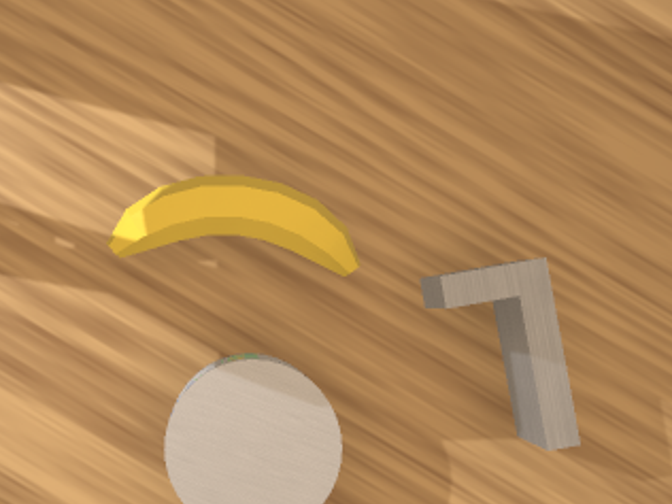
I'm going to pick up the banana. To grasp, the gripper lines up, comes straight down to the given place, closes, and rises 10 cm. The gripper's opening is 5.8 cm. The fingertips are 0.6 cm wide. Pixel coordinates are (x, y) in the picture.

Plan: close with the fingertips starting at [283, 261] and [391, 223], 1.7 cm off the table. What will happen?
It slips out of the fingers as they lift.
